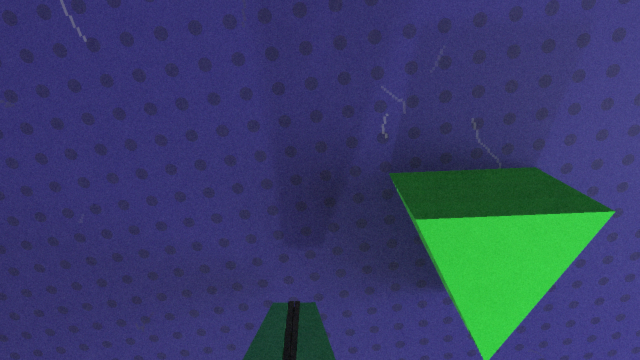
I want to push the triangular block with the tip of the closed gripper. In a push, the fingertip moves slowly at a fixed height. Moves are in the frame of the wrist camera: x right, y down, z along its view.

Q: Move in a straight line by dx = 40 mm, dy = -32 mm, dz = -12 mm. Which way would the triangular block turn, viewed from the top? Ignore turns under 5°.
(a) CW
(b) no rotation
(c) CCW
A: a

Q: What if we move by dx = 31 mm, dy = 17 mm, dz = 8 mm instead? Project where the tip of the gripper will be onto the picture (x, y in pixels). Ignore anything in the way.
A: (393, 354)

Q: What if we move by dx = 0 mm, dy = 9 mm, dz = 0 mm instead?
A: (294, 340)
